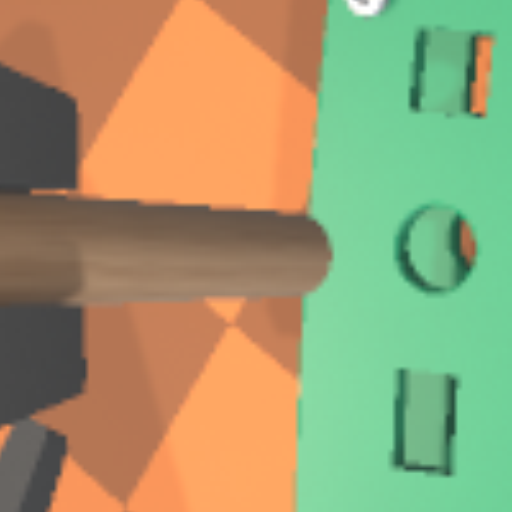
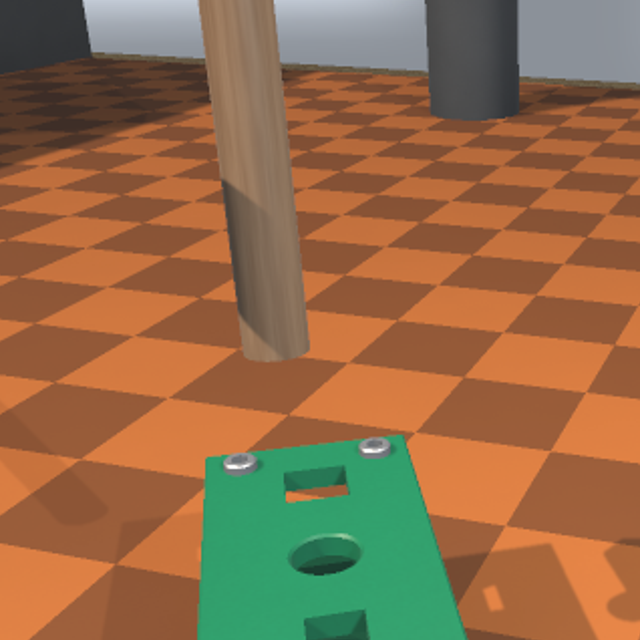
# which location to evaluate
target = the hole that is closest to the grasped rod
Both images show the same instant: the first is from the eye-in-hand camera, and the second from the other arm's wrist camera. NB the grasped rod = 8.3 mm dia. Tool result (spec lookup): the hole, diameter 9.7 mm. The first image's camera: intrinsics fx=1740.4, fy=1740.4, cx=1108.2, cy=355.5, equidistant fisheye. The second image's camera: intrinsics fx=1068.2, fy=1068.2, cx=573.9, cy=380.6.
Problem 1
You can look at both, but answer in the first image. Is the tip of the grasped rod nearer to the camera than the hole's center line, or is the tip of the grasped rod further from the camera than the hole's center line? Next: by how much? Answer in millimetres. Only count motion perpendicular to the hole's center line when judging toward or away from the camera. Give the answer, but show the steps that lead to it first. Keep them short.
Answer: The first image: tip at (294, 254), hole at (435, 248)
The second image: tip at (277, 351), hole at (326, 553)
Let g be the gap along the axis, d the offset away from the first image's camera, and s the offset downward in the first image
s ≈ -1.8 mm
In the first image it looks 14.1 mm out along the axis: 0.36 g + 0.93 d + 0.01 s = 14.1
In the second image it looks 26.2 mm out along the axis: 0.84 g - 0.14 d - 0.52 s = 26.2
Solving: g = 30.6 mm, d = 3.3 mm
Answer: further, 3.3 mm
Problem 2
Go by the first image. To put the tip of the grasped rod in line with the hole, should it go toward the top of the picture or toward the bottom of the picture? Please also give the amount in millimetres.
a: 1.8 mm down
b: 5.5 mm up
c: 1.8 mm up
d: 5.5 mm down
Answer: a
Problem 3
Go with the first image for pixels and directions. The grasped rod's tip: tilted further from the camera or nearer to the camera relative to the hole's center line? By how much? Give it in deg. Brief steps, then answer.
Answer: If it were straight, the grasped rod would be seen about 26° from end-on
It's seen about 26° from end-on
Its back end leans 26 - 26 = 0°
Answer: 0 degrees
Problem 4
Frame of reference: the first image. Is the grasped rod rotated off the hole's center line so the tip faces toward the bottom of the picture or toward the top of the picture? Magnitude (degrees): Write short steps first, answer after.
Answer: Tip at (294, 254)
50 mm back along its center line: (11, 249)
If it were straight, that would be at (12, 302)
The difference has a component of 51.9 px toward the top of the picture
At about 13.91 px/mm, that's 51.9 / 13.91 = 3.7 mm
Its back end leans asin(3.7 / 50) = 4° that way, so its tip points toward the bottom of the picture
Answer: down, 4 degrees
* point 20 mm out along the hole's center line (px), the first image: (368, 260)
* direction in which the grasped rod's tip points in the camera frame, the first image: [-0.02, -0.05, 1.00]
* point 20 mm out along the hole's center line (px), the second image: (313, 425)
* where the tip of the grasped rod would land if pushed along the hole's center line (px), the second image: (298, 553)
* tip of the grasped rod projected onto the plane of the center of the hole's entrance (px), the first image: (407, 236)
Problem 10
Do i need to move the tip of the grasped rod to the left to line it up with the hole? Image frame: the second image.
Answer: no
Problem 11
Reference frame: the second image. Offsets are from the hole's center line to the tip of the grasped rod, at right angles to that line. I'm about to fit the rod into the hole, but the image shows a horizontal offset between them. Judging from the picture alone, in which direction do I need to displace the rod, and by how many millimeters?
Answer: Right, 3.6 mm.
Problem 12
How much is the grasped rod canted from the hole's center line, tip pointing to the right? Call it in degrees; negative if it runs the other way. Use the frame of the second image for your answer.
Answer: 0
